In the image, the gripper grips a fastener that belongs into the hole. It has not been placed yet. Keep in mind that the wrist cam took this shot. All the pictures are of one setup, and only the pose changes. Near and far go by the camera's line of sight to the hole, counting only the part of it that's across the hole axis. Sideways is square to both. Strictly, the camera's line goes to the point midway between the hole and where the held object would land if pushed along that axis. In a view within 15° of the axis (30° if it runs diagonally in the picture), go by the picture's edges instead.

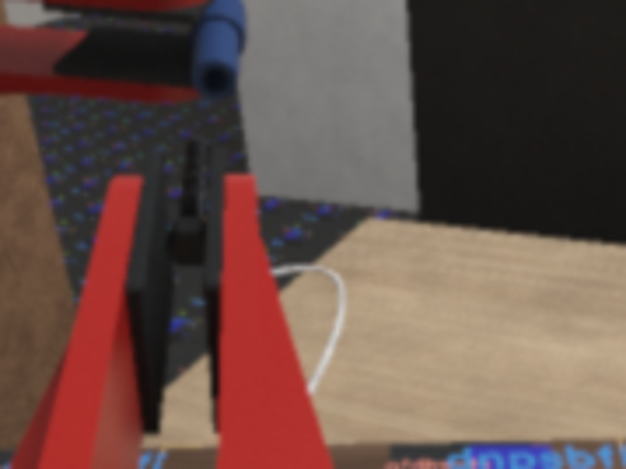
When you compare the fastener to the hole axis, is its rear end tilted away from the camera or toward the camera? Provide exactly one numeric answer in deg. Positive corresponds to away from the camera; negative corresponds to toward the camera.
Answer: 0
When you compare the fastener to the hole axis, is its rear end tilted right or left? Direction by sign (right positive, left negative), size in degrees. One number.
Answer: 0
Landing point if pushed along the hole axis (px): (202, 78)

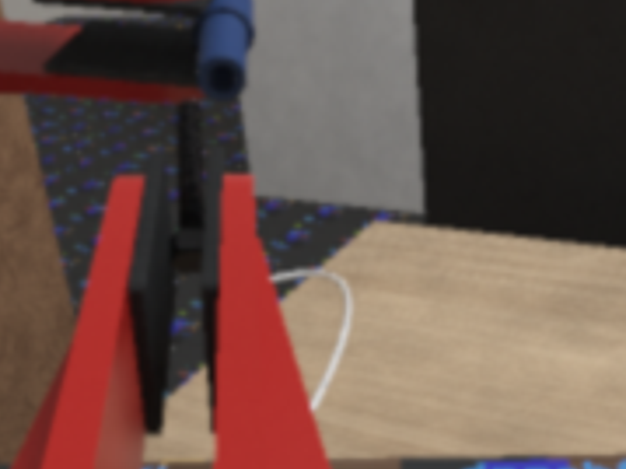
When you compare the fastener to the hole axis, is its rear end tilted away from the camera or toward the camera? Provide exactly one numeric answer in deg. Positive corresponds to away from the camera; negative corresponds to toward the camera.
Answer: 20
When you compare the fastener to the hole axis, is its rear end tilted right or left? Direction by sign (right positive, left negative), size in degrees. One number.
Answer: 4
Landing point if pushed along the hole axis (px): (192, 72)

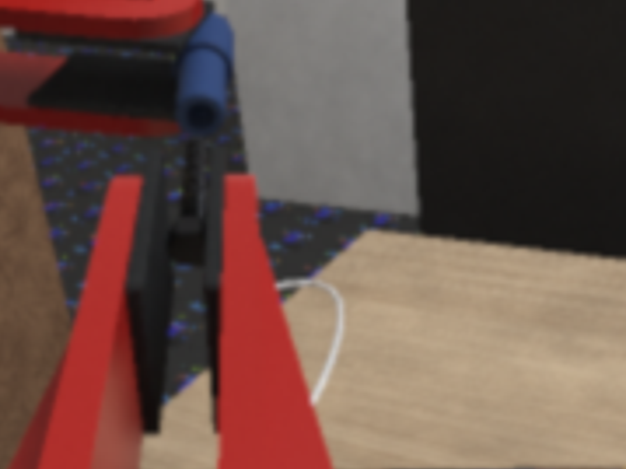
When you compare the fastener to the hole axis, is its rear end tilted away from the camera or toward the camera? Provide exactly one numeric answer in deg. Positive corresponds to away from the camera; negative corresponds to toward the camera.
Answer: 0
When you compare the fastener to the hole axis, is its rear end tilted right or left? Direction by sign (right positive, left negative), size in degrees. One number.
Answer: 0
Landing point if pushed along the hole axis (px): (200, 116)

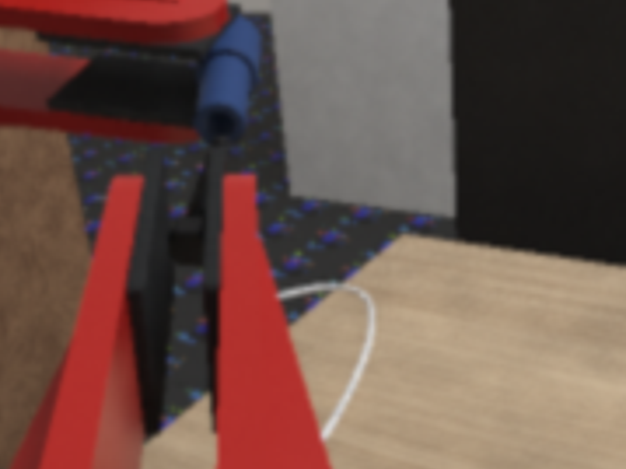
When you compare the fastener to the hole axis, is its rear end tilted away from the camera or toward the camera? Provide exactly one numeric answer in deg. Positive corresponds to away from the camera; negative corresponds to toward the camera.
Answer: 1
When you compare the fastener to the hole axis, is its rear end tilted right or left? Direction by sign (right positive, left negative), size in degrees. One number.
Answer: -5
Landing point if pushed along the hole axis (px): (224, 130)

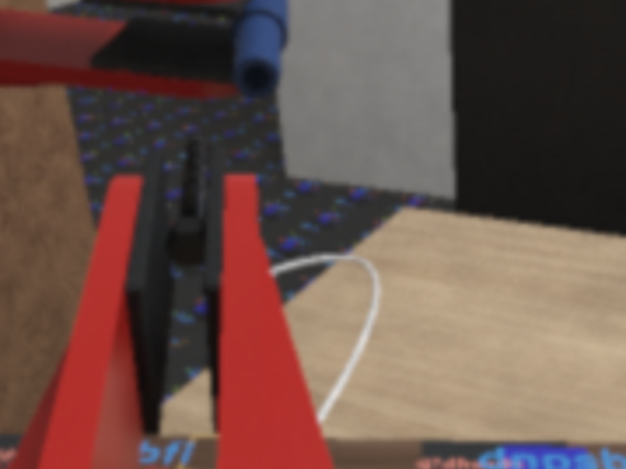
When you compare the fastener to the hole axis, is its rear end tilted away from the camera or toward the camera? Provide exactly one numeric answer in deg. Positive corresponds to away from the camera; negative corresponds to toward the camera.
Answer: -1
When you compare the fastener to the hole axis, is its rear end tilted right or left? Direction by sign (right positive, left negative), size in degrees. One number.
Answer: 2
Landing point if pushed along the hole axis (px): (206, 87)

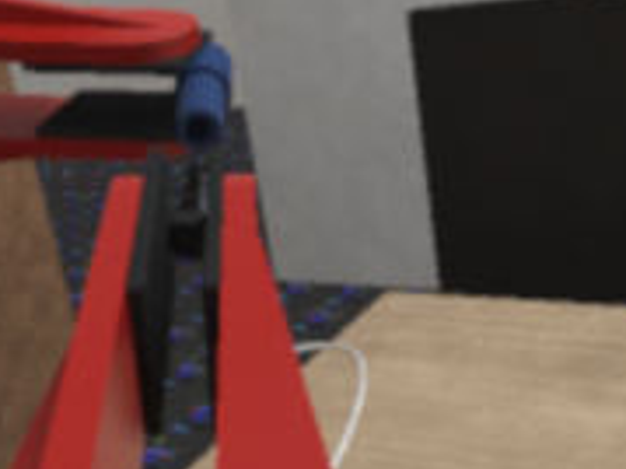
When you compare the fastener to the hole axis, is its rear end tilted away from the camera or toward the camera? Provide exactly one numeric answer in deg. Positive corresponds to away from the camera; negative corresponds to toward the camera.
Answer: -6
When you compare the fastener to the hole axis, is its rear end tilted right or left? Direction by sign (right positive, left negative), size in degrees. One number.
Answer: -1
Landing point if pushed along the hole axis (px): (202, 136)

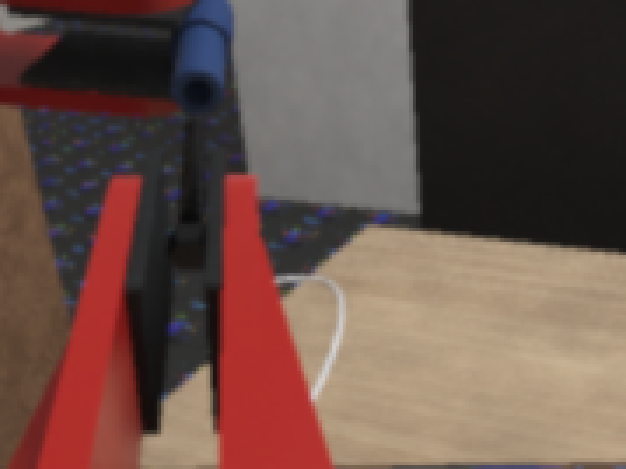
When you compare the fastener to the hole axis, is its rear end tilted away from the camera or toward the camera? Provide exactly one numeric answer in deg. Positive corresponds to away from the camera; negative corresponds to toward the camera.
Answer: 10
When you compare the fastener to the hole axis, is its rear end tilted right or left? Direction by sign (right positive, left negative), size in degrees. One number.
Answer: 1
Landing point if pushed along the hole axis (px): (198, 102)

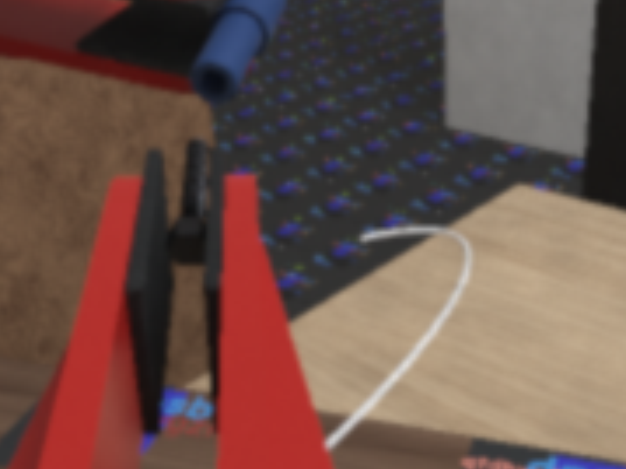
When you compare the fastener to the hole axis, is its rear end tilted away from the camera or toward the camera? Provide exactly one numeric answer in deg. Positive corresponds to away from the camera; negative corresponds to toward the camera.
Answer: -11
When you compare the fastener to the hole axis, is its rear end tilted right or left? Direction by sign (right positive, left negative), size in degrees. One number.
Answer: 10
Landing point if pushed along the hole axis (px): (220, 101)
